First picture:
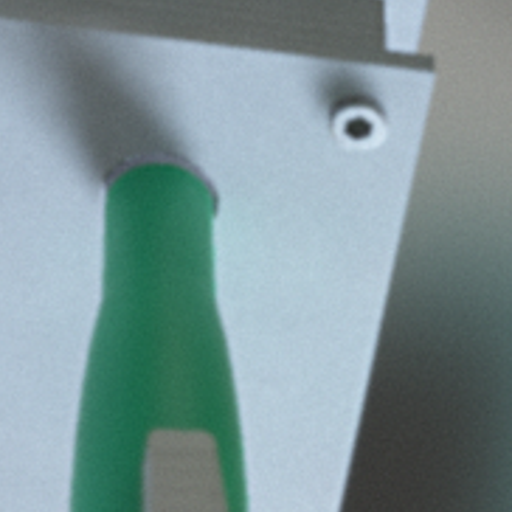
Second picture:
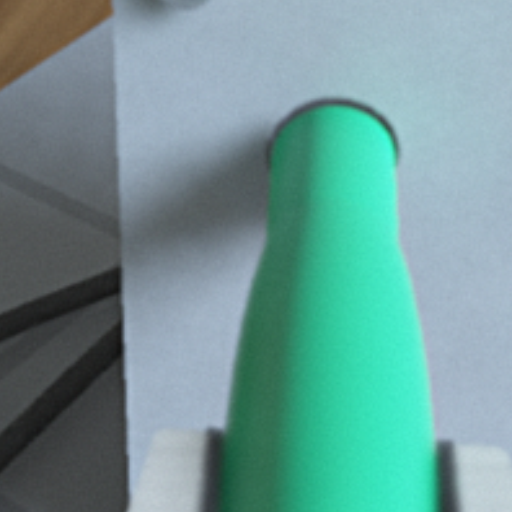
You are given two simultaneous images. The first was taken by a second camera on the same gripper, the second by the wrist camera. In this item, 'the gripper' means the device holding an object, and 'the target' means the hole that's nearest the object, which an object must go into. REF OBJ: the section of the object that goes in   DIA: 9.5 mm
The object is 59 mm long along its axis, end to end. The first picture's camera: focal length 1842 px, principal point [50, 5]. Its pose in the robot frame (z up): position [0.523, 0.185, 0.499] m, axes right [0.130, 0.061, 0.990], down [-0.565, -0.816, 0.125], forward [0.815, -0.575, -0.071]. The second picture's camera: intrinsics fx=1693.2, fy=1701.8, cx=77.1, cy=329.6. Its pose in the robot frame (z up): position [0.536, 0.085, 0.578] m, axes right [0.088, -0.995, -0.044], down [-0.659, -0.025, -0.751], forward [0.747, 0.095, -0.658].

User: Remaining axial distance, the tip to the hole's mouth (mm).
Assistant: 0.5 mm
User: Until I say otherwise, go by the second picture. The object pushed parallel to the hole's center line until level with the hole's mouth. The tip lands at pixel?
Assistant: [332, 153]
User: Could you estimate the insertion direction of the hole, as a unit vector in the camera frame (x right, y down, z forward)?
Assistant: [0.12, -0.66, 0.74]
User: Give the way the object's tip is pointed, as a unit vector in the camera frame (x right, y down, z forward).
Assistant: [0.13, -0.60, 0.79]
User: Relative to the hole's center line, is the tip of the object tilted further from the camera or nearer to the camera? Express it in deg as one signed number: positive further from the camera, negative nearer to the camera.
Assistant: 4.6
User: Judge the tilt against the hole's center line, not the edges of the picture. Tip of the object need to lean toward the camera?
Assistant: Yes
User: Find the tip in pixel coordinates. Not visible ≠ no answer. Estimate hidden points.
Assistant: [332, 157]
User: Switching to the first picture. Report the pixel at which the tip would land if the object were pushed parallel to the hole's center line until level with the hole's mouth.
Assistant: [158, 199]
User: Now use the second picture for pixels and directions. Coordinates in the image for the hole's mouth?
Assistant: [332, 153]
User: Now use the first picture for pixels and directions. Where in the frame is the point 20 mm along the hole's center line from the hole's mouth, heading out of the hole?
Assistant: [139, 357]
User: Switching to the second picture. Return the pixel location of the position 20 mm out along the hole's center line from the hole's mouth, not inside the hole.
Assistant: [330, 319]
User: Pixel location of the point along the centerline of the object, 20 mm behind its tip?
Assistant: [330, 305]
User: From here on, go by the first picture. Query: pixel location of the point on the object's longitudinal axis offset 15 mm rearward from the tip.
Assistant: [158, 319]
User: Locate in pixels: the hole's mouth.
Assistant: [159, 199]
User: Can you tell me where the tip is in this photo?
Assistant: [158, 203]
